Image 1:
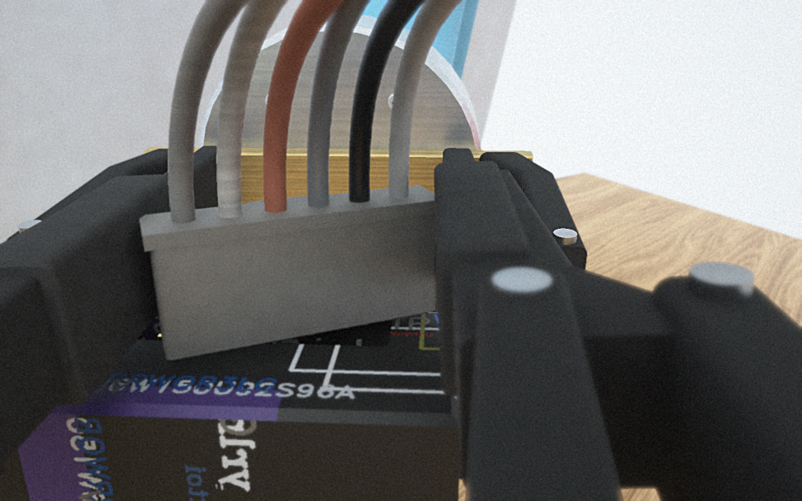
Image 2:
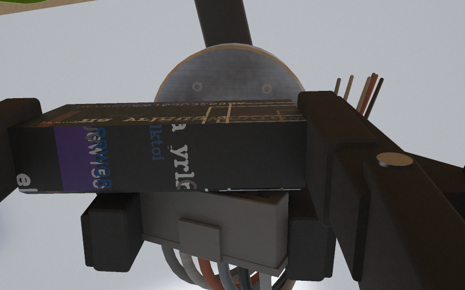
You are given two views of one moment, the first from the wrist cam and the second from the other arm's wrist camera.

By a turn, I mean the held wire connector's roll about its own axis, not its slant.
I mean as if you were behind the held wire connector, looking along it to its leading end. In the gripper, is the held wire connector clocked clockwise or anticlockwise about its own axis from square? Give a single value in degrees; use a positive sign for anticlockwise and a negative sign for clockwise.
+25.3
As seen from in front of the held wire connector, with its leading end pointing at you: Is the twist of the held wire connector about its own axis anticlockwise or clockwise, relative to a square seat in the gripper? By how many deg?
clockwise, 25.3°
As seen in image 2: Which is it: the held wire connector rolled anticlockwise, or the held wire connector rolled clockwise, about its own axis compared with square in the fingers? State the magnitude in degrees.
clockwise, 25.3°
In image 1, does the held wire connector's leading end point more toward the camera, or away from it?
away
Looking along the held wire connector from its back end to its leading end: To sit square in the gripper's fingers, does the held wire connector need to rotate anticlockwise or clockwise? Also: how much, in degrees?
clockwise, 25.3°
